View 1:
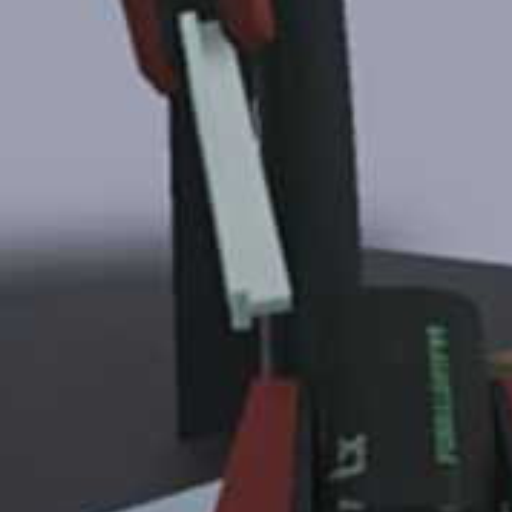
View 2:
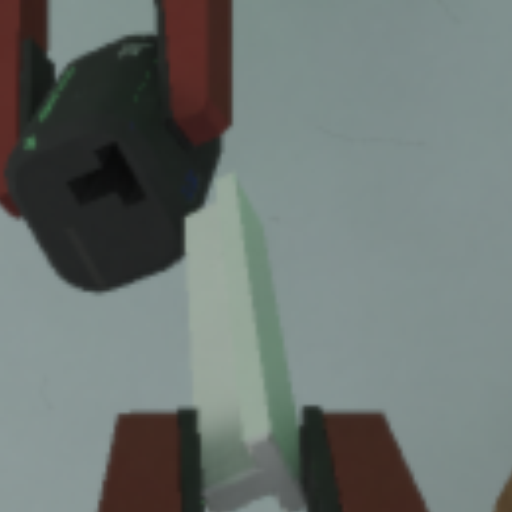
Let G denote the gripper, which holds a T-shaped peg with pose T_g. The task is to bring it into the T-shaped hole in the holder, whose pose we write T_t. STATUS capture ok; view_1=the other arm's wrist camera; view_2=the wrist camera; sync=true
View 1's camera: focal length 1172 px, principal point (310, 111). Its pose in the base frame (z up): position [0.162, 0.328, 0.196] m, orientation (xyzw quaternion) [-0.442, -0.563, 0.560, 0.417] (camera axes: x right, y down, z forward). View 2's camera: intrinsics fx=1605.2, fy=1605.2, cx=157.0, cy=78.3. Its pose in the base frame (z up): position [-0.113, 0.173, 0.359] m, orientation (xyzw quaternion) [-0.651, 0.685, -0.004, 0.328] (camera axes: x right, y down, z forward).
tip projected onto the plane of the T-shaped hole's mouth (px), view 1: (259, 354)
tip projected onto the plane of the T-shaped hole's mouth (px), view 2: (227, 185)
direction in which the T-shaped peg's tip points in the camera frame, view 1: [0.19, 0.65, -0.74]
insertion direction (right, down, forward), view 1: [-0.02, 0.65, -0.76]
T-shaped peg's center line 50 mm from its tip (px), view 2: (235, 364)
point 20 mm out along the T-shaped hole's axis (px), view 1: (371, 228)
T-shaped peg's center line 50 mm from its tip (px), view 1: (222, 113)
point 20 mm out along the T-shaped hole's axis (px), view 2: (73, 241)
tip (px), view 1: (262, 308)
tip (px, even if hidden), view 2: (219, 212)
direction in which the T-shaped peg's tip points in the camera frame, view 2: [0.00, -0.28, 0.96]

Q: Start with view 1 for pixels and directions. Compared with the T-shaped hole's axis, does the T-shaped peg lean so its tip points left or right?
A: right

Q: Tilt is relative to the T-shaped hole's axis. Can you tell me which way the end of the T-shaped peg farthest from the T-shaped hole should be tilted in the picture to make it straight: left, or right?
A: Right
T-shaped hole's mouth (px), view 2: (102, 182)
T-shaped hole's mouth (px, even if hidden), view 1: (374, 321)

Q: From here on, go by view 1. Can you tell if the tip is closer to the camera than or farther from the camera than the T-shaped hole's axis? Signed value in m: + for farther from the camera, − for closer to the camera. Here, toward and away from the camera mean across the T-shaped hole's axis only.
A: 0.0086

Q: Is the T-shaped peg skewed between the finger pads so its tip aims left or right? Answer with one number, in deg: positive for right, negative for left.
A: 0

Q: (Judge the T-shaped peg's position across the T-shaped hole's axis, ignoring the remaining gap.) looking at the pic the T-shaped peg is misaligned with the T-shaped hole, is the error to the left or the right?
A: to the left

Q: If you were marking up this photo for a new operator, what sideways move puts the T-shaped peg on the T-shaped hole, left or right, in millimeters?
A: Right, 17.8 mm
